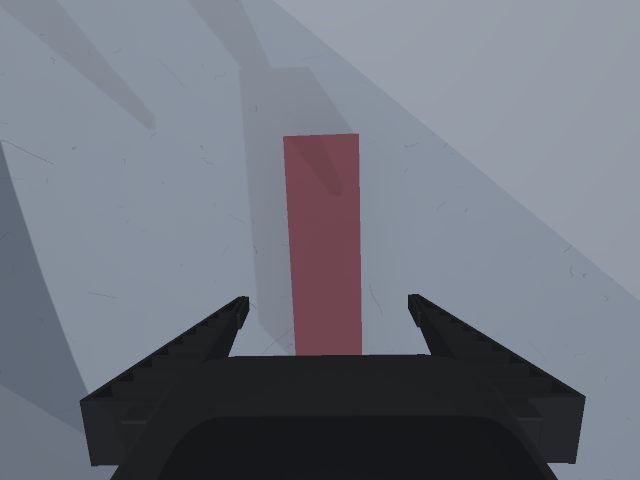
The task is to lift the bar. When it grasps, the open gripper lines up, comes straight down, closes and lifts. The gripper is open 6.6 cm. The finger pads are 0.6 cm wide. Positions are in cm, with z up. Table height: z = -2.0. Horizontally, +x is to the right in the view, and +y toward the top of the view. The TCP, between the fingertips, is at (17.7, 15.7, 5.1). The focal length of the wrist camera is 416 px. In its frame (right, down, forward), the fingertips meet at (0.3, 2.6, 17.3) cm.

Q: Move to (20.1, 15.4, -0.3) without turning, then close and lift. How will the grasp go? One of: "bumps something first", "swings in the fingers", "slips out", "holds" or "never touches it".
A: bumps something first

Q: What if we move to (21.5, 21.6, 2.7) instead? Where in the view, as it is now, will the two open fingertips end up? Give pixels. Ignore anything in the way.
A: (342, 156) and (493, 153)

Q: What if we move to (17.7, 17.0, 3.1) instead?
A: (255, 259) and (401, 257)

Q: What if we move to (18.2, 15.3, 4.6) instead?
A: (263, 307) and (417, 306)

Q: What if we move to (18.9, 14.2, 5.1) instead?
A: (280, 335) and (436, 333)

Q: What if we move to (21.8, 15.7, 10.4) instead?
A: (357, 374) and (584, 372)

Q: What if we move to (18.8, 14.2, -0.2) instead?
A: (289, 290) and (409, 289)

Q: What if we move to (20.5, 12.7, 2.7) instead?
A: (318, 342) and (454, 341)

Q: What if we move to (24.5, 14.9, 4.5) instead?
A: (408, 315) and (562, 313)
